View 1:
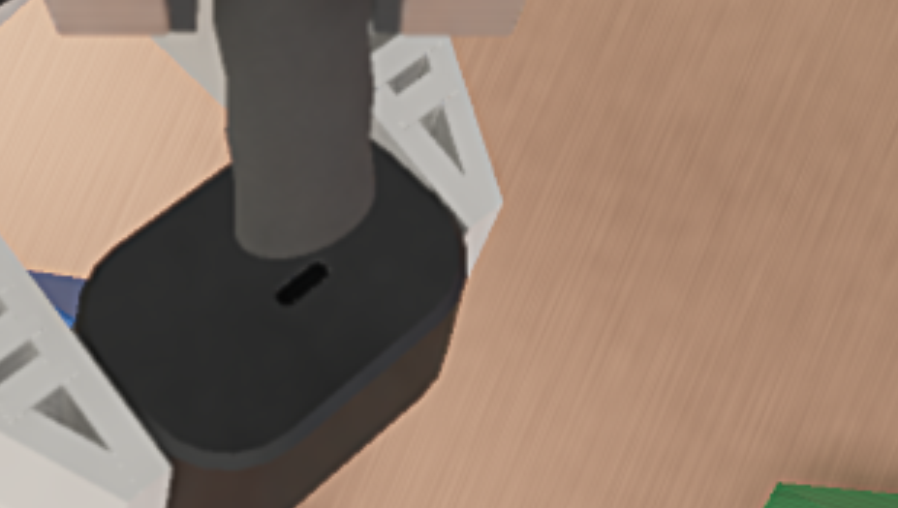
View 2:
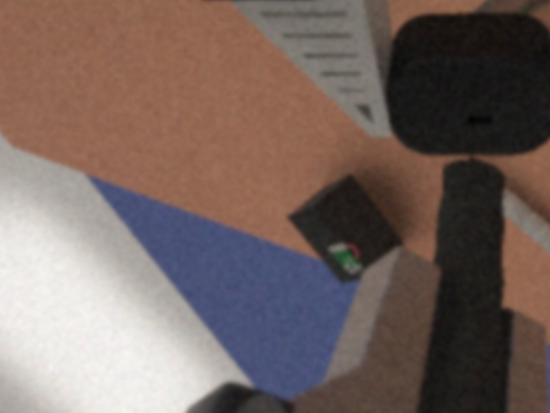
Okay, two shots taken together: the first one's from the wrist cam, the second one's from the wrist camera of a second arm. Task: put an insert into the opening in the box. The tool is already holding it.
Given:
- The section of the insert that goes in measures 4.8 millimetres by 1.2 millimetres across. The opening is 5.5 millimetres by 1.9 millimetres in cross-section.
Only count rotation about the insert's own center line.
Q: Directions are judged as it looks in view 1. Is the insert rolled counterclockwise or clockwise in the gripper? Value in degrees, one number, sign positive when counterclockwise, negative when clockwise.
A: 31

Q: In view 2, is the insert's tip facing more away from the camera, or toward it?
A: away

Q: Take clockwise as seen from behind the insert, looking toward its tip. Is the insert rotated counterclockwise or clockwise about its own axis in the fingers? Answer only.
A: counterclockwise

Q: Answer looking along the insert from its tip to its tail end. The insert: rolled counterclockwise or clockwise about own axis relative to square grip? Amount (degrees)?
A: 31° clockwise

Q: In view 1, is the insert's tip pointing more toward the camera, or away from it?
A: away
